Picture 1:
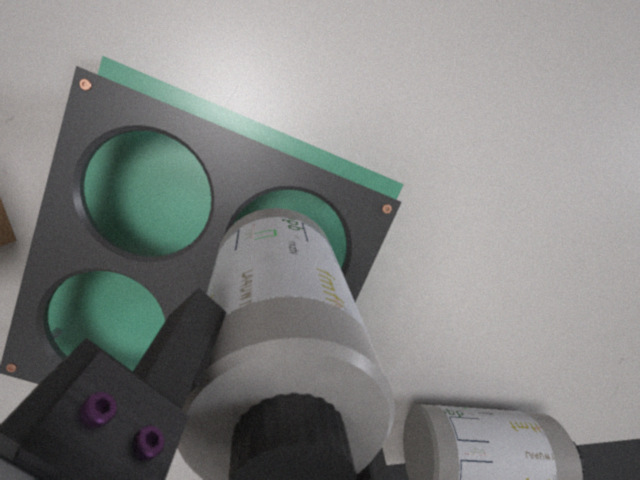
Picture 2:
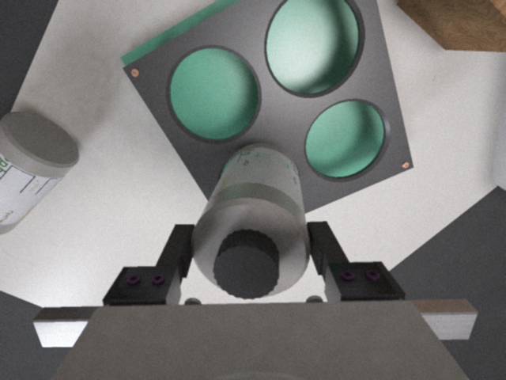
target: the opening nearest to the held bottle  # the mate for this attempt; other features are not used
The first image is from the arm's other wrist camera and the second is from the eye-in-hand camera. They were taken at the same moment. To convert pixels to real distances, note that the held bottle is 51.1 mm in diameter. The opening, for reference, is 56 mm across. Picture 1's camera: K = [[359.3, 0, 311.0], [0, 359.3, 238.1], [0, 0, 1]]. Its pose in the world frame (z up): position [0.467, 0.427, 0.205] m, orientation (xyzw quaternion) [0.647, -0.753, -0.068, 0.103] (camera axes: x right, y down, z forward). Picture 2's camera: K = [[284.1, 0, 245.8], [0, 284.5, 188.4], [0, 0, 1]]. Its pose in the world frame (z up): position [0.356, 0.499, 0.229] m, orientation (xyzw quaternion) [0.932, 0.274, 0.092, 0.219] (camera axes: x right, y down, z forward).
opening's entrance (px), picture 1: (288, 250)
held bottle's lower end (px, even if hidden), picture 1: (275, 260)
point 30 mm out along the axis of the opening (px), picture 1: (288, 271)
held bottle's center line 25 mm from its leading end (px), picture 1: (277, 288)
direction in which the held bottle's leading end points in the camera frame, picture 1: [-0.13, -0.39, 0.91]
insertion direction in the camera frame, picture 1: [-0.07, -0.24, 0.97]
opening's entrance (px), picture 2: (259, 183)
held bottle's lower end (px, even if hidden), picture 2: (261, 177)
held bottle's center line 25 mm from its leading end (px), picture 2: (259, 192)
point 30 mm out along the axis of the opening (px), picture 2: (263, 204)
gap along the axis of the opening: 4 mm
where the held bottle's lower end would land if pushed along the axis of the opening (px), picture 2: (261, 175)
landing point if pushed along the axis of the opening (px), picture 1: (275, 257)
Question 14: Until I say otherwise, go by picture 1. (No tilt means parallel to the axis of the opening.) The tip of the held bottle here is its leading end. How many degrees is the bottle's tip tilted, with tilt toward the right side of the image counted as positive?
-4°
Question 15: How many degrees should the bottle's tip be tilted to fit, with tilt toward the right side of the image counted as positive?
4°
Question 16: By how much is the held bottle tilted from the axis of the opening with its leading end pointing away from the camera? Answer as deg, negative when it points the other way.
-9
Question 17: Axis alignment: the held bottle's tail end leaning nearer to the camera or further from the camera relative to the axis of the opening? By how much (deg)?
9 degrees further
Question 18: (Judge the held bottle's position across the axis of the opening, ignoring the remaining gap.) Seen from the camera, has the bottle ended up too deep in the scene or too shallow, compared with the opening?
Too deep
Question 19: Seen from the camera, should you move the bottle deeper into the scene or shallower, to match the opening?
Shallower
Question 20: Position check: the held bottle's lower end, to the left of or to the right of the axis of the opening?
left
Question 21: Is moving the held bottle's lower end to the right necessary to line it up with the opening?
yes
